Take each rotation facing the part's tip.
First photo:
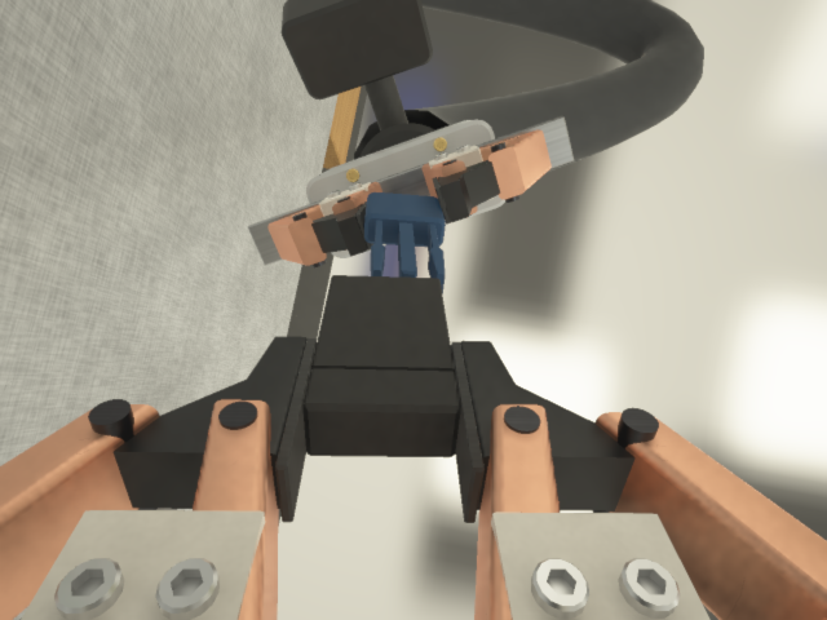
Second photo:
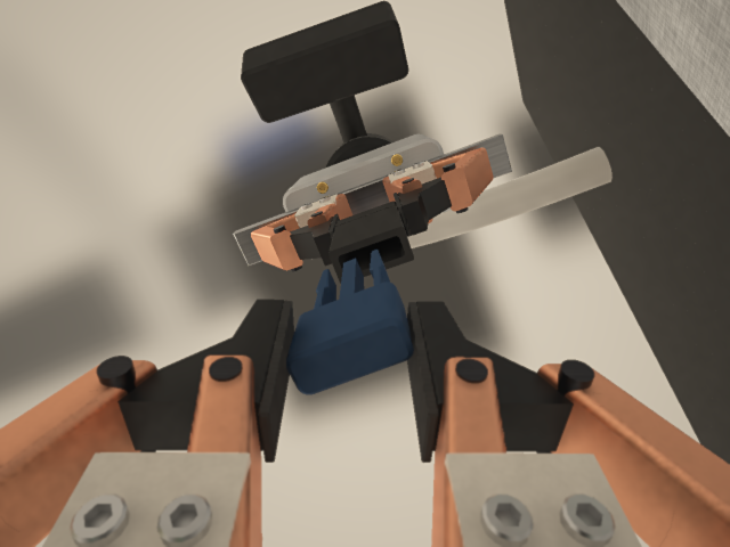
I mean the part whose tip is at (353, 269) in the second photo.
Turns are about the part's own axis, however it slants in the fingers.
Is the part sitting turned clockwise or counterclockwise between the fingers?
clockwise
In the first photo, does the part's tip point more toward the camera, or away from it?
toward
